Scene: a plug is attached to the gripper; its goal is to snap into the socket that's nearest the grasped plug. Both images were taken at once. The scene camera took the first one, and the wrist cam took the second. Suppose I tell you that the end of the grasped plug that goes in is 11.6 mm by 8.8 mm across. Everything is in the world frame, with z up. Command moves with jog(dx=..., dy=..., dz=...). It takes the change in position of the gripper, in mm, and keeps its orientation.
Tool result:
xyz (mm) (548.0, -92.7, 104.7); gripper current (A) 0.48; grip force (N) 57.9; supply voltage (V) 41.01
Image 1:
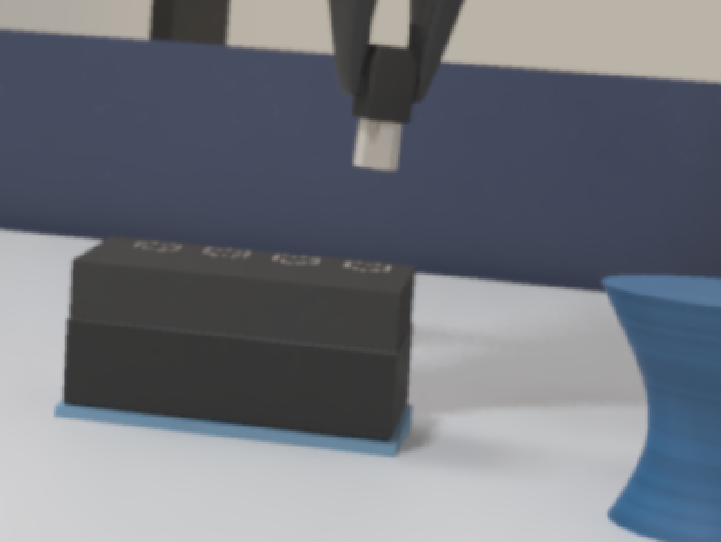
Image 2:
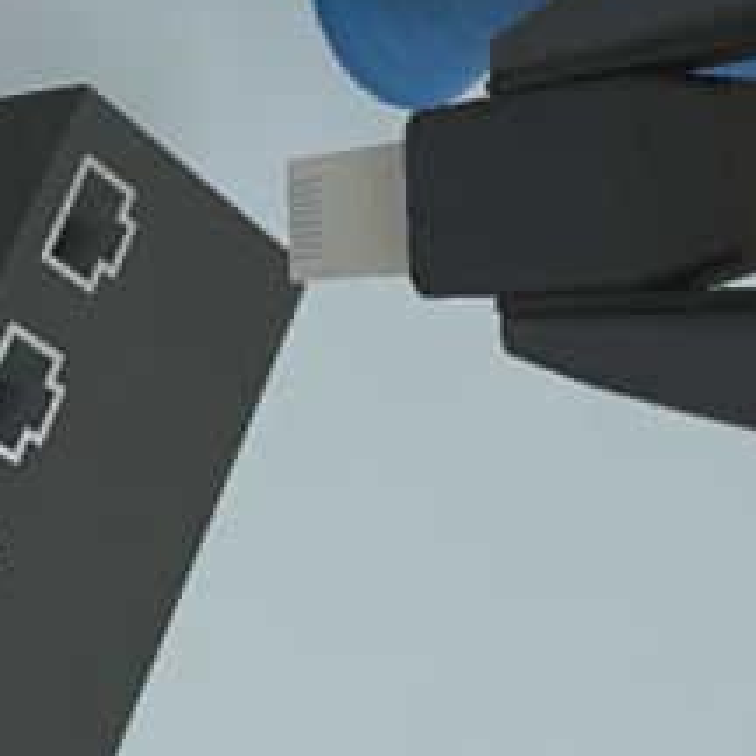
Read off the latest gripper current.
0.48 A
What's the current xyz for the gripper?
(548.0, -92.7, 104.7)
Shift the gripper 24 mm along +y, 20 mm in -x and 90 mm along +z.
jog(dx=-20.0, dy=24.0, dz=90.0)
